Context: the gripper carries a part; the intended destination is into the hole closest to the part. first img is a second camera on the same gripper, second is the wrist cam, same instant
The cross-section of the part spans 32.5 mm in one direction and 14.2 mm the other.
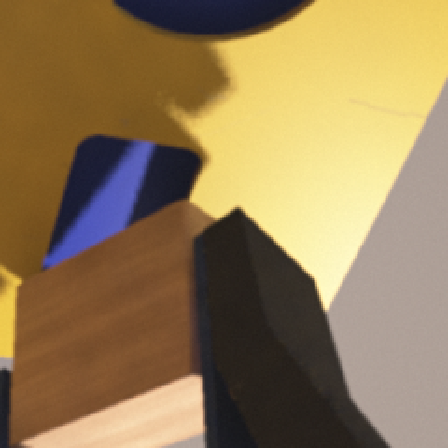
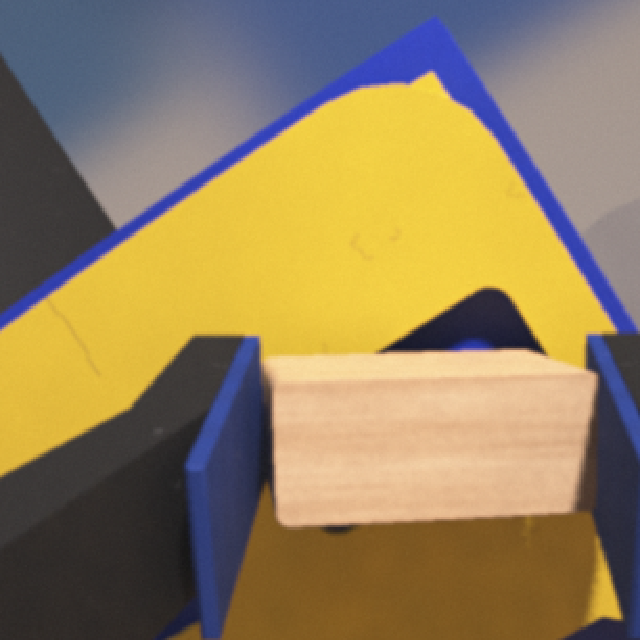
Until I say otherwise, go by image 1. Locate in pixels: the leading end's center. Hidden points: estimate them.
(127, 264)
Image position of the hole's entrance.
(112, 241)
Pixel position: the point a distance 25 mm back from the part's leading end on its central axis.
(130, 427)
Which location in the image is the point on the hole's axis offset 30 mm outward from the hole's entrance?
(131, 400)
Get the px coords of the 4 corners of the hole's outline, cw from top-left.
(80, 131), (208, 152), (138, 334), (27, 321)
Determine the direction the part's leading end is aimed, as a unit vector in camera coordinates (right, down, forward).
[-0.02, -0.90, 0.44]
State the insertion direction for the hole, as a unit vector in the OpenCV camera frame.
[-0.10, -0.75, 0.66]
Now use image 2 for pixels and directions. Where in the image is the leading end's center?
(400, 413)
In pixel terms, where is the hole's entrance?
(411, 415)
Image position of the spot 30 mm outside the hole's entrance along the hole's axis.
(392, 500)
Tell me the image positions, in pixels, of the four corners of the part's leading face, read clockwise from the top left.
(260, 357), (533, 349), (533, 466), (263, 477)
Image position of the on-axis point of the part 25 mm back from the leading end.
(440, 448)
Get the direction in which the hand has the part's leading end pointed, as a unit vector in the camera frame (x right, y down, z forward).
[-0.15, -0.12, 0.98]
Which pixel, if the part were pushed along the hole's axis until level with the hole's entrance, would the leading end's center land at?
(402, 402)
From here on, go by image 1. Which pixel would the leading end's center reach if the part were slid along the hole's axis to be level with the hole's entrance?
(124, 243)
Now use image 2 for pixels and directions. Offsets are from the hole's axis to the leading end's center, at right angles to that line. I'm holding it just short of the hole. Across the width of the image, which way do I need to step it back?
To the right.
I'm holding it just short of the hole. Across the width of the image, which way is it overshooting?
To the left.
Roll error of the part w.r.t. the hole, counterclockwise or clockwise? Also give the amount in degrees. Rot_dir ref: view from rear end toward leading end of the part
clockwise, 32.8°
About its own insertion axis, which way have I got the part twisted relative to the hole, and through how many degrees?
Clockwise, through 32.8 degrees.
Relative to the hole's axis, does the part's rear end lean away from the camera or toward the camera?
toward
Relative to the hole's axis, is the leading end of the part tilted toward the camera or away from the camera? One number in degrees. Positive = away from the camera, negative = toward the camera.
+10.9
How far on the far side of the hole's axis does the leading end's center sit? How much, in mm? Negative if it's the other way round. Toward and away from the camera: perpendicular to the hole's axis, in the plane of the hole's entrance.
-1.3
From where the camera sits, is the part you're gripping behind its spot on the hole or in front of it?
In front
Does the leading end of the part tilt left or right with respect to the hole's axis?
left
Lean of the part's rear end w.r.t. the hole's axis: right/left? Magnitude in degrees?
right, 11.0°
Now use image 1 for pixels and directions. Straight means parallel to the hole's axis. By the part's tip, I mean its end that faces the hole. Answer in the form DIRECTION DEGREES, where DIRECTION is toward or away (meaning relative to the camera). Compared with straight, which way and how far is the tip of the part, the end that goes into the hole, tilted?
toward 14.4
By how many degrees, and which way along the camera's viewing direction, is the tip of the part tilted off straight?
14.4° toward the camera
